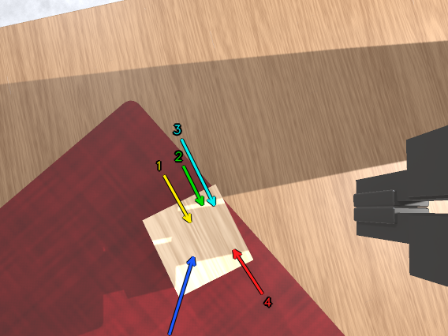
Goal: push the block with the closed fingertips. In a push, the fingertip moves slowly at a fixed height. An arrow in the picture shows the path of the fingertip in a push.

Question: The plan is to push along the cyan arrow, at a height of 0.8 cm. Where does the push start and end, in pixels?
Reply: From (181, 139) to (214, 204)

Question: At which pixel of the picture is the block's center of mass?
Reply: (198, 237)

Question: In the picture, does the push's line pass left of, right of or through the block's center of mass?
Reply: Right of it

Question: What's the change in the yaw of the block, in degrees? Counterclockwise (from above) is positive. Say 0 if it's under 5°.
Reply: -27
